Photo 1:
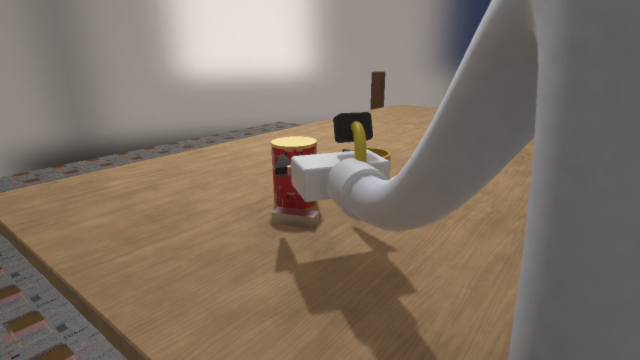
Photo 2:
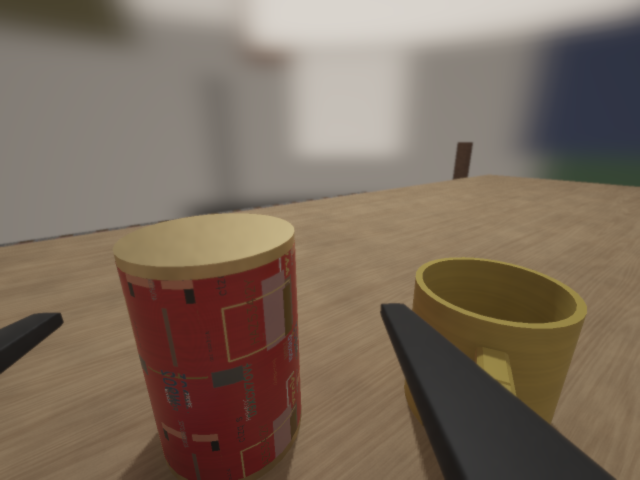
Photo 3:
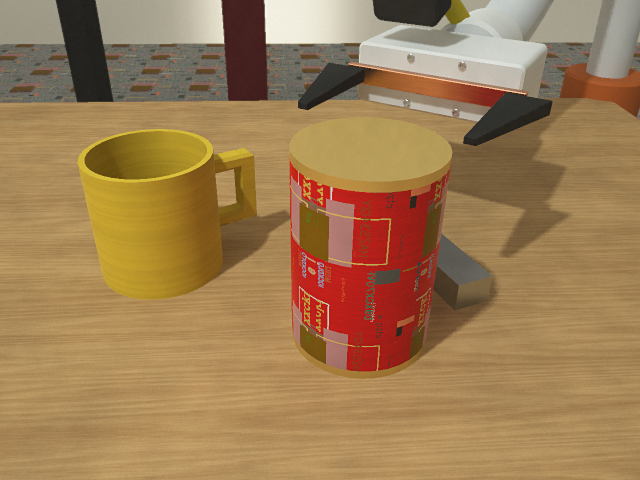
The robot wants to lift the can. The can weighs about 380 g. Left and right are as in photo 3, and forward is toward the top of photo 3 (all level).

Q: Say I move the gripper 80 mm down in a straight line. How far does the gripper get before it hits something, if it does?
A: About 73 mm
